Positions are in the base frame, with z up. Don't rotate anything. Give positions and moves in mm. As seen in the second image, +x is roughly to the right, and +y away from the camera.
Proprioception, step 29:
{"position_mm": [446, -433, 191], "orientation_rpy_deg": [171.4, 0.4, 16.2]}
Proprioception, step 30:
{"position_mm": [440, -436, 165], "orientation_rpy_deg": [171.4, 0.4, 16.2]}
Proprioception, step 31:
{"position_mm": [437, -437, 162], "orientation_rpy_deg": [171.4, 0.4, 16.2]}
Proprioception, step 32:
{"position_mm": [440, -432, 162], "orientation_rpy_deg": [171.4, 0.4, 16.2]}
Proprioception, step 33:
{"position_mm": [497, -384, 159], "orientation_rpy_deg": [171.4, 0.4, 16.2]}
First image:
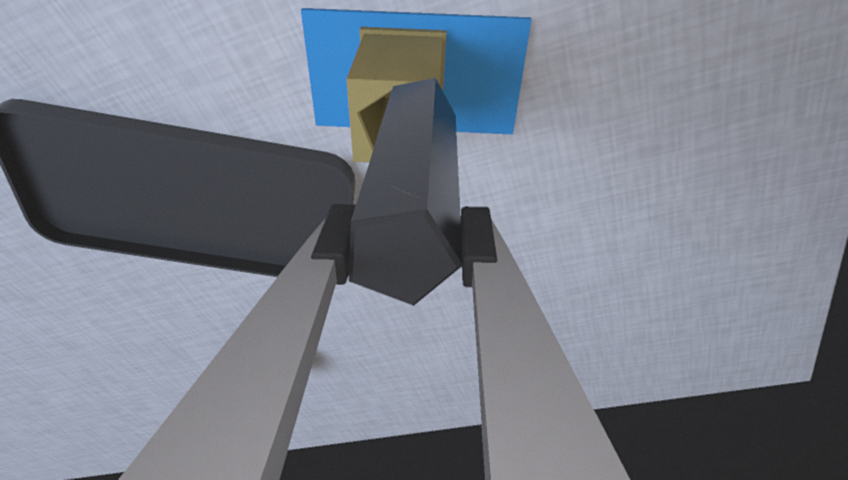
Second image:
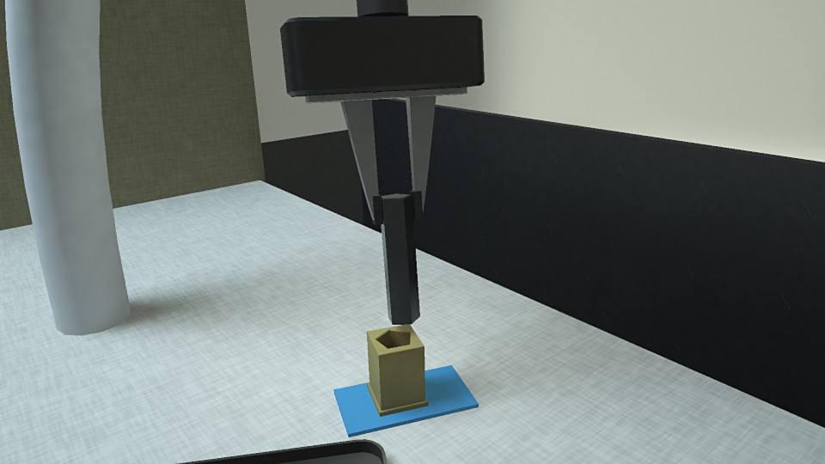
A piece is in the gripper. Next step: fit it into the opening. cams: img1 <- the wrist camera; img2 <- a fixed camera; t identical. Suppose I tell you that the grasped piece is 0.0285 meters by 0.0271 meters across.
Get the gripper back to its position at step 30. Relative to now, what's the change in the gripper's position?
[-57, -52, 6]
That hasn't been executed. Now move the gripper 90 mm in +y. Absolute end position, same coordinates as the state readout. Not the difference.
[497, -294, 159]
